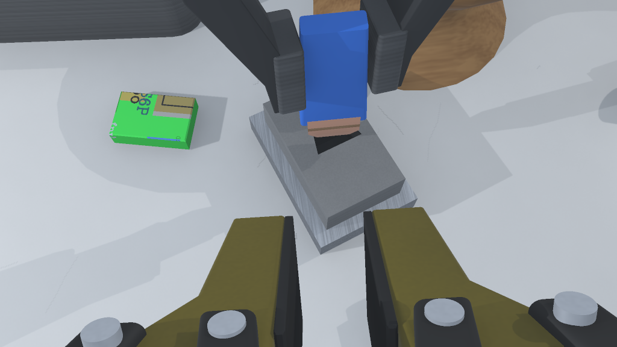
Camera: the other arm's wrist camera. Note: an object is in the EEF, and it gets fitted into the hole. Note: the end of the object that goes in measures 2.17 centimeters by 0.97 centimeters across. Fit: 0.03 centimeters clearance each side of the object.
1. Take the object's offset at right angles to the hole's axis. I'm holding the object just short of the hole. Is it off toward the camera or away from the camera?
It's off toward the camera.

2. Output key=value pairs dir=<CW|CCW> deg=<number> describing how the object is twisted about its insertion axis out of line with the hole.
dir=CW deg=23

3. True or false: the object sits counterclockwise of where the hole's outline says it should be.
False.

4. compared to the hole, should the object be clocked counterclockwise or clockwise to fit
counterclockwise

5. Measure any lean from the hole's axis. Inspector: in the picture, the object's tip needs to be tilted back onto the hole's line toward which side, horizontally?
Left

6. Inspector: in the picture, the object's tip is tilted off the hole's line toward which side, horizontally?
Right

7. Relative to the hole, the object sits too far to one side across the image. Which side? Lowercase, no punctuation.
left

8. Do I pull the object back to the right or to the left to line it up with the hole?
right

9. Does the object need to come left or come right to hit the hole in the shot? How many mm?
Right, 1.1 mm
